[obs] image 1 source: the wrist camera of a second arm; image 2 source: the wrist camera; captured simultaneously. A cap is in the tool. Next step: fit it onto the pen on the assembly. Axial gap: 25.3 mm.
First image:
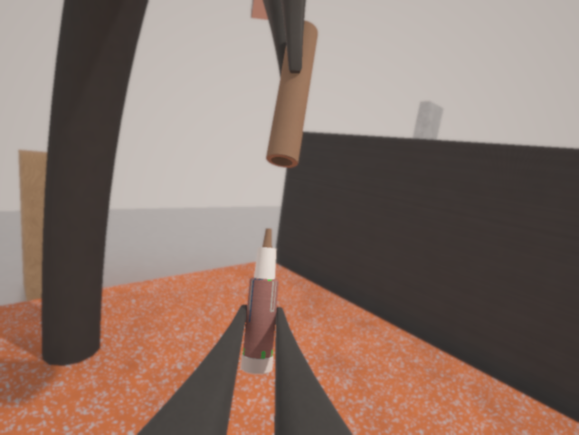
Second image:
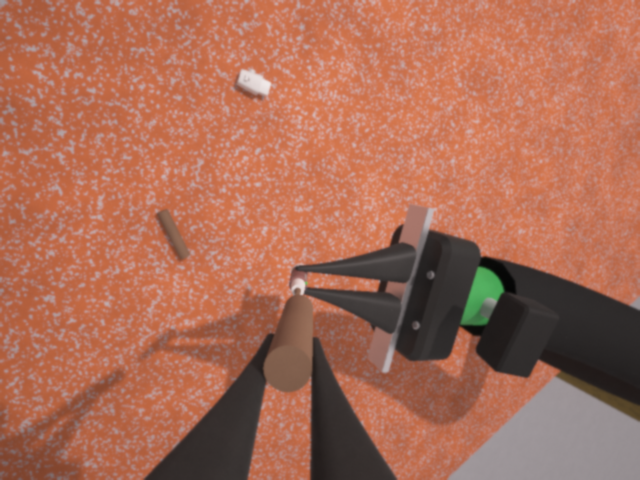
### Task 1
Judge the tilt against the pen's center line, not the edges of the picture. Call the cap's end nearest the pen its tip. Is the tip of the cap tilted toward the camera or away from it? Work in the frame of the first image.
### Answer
toward
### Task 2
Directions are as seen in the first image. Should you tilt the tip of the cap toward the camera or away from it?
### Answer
away
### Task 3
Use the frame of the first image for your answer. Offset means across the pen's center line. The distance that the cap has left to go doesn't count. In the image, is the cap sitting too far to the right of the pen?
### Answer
Yes
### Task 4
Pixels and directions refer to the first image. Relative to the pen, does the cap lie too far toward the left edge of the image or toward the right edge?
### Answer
It lies too far toward the right edge.
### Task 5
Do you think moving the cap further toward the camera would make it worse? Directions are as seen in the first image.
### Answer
Yes
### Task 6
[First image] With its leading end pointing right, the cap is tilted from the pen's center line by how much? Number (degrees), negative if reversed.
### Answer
-5
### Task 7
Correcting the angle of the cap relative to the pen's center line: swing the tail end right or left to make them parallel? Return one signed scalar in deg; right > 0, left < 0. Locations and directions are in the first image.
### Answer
-5
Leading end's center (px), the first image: (281, 161)
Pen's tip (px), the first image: (268, 228)
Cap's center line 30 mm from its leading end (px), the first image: (293, 90)
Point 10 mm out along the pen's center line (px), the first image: (271, 201)
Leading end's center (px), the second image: (298, 308)
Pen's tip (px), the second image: (297, 295)
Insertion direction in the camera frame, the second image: [-0.03, -0.15, 0.99]
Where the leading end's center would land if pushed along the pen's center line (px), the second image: (300, 290)
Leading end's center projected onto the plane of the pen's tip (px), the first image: (276, 229)
